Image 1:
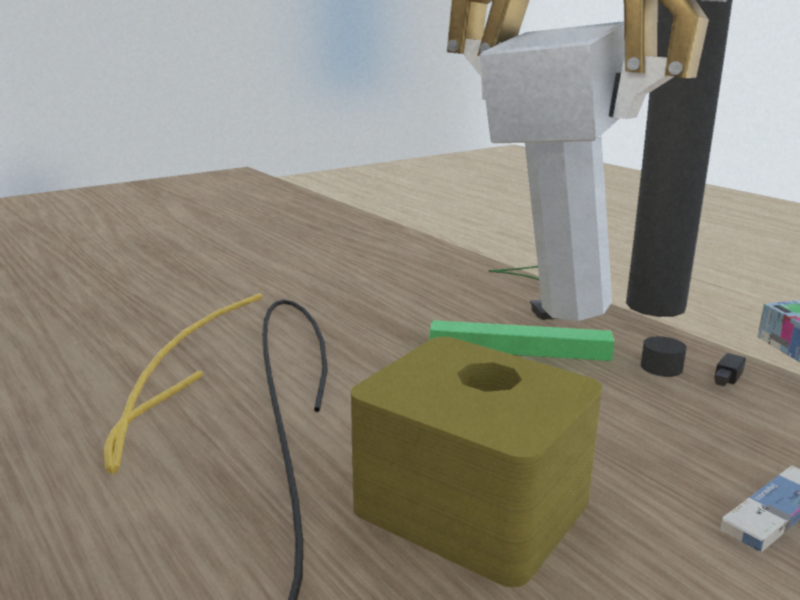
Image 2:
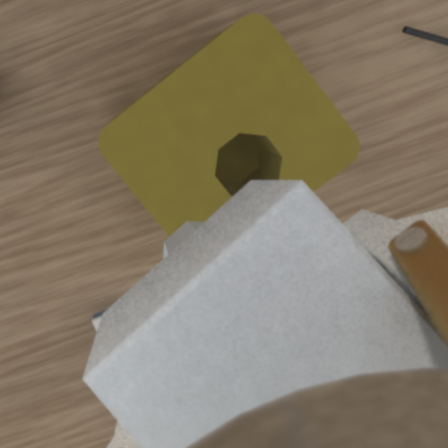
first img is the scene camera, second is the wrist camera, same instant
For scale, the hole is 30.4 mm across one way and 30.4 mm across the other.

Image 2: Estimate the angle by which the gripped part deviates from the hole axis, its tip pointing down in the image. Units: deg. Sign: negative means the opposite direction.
+11
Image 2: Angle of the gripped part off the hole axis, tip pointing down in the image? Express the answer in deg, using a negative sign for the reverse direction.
+11
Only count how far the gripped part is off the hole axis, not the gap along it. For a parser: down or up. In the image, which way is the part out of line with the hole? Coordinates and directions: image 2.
down
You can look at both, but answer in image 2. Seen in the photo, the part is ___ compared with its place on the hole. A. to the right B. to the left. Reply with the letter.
B
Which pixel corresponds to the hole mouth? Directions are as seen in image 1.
(489, 376)
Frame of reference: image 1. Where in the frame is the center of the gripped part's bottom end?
(576, 304)
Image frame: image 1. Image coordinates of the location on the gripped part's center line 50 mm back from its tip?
(567, 200)
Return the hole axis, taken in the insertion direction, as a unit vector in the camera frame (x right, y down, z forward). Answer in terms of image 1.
[-0.01, 0.93, 0.37]
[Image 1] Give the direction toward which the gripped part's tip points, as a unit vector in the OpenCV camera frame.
[0.18, 0.89, 0.42]
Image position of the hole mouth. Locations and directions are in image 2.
(248, 166)
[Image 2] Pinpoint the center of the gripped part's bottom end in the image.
(200, 259)
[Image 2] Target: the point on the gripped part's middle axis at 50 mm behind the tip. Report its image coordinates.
(221, 288)
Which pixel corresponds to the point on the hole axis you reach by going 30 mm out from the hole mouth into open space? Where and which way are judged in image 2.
(264, 178)
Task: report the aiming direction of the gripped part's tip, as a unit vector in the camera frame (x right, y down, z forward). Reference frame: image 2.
[0.03, 0.08, 1.00]
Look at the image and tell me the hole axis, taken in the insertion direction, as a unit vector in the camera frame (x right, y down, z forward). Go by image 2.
[0.02, -0.12, 0.99]
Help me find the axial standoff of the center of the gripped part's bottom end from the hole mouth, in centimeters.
4.65 cm
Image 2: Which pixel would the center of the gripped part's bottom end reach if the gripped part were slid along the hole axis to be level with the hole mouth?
(188, 224)
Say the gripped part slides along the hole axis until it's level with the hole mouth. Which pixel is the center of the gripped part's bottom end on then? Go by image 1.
(567, 395)
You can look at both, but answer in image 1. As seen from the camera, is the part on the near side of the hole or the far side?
near
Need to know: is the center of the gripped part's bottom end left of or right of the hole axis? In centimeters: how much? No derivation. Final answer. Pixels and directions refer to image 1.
Right, 3.84 cm
